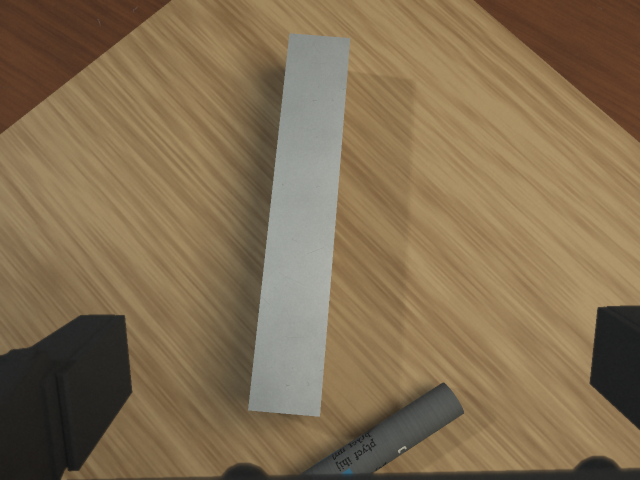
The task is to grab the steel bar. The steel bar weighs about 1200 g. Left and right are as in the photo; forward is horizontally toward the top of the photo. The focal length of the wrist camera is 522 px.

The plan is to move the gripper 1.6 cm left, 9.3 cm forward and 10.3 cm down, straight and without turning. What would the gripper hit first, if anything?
Nothing

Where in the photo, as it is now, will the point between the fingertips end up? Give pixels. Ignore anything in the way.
(302, 141)

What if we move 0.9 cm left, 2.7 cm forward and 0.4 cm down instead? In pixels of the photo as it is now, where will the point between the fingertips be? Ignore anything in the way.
(318, 231)

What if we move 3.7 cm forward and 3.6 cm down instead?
(349, 226)

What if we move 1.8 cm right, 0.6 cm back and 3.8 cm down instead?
(415, 373)

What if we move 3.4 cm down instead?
(351, 351)

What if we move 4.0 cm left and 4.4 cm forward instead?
(190, 156)
